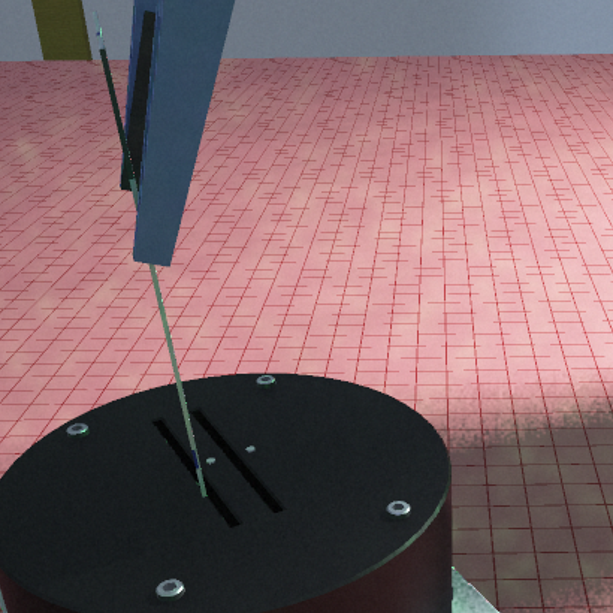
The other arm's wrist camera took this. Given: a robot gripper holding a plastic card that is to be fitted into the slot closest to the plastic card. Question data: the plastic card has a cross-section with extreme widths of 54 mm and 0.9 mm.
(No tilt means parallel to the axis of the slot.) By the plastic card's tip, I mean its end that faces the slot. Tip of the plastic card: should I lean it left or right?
Left.
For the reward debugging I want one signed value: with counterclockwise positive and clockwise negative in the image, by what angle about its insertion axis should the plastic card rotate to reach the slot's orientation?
12.9°
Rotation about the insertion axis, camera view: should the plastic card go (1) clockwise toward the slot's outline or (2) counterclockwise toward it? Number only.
2
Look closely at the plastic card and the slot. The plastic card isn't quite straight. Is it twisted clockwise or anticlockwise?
clockwise
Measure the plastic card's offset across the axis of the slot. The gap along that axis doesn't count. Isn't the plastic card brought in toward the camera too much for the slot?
Yes
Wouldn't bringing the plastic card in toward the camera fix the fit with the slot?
No
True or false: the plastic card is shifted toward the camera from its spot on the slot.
True
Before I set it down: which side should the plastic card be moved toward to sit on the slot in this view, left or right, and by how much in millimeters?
Left, 1 millimeter
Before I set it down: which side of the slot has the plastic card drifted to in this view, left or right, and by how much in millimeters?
Right, 1 millimeter
